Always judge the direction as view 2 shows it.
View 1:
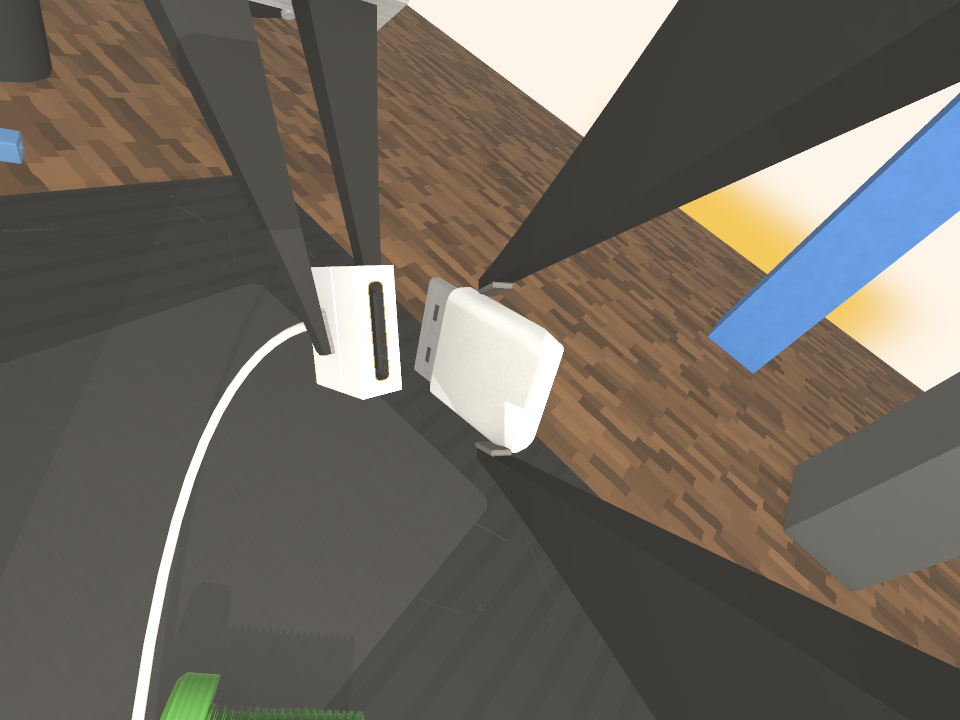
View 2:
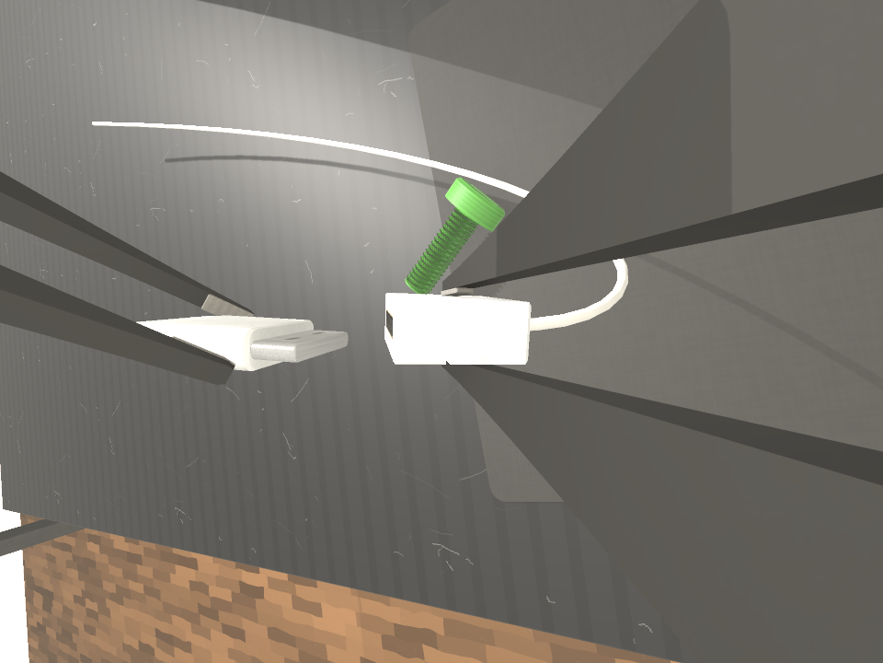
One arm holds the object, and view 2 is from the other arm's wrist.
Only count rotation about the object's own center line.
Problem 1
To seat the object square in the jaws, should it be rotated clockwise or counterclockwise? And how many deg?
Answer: Counterclockwise, 13°
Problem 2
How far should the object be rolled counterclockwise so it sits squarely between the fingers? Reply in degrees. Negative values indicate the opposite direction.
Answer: 13
